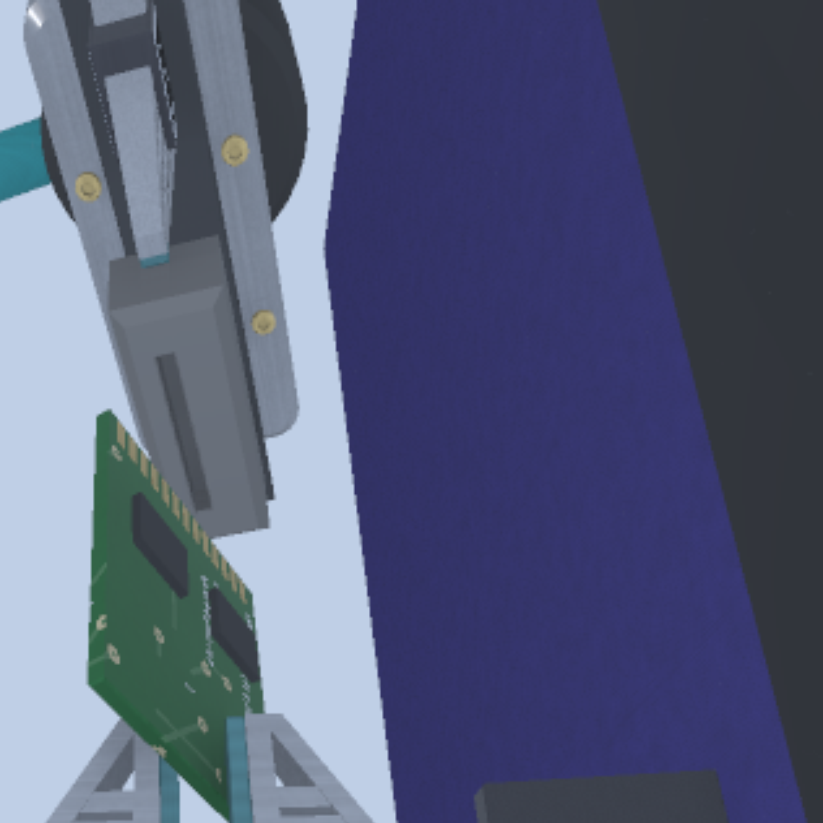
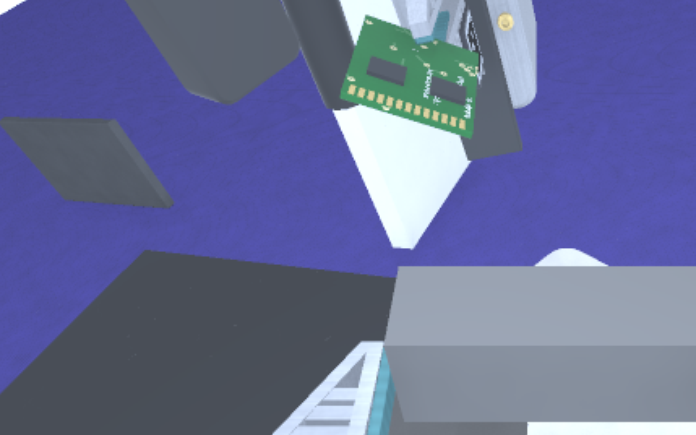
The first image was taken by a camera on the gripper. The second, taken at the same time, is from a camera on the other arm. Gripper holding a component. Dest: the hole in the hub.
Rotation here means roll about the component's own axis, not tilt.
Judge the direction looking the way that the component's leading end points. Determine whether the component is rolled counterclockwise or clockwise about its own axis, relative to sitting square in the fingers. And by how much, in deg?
Counterclockwise, 32 degrees
